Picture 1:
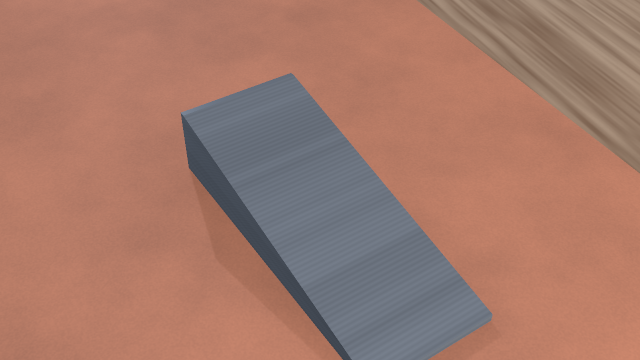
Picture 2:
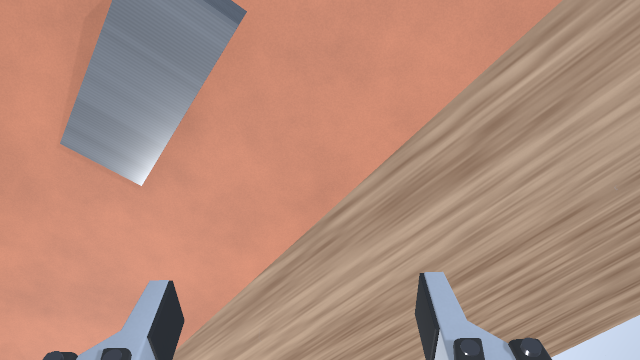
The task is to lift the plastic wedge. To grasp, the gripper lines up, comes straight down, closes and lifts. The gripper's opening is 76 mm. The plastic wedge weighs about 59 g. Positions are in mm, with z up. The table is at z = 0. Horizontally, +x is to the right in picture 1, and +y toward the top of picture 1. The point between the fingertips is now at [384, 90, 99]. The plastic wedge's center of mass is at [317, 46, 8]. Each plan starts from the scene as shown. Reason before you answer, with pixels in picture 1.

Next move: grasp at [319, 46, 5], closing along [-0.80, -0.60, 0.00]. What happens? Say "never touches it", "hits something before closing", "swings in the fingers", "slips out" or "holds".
Open fingertips: [204, 249] and [391, 154]
Their height above the table: 5 mm
Way in: clear.
The fingers overlap it by 13 mm from their tips.
Width at the pads: 43 mm
Once gripped, the pads press on it head-on.
Weight: about 59 g
Center of mass: [300, 192], 1 mm horizontally from the middle of where it's gripped
The pads can hold that.
Answer: holds

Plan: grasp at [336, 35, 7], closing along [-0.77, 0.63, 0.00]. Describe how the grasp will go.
Open fingertips: [269, 169] and [461, 280]
Their height above the table: 7 mm
Way in: a finger hits the plastic wedge at [269, 113].
Answer: A finger hits the plastic wedge on the way in.
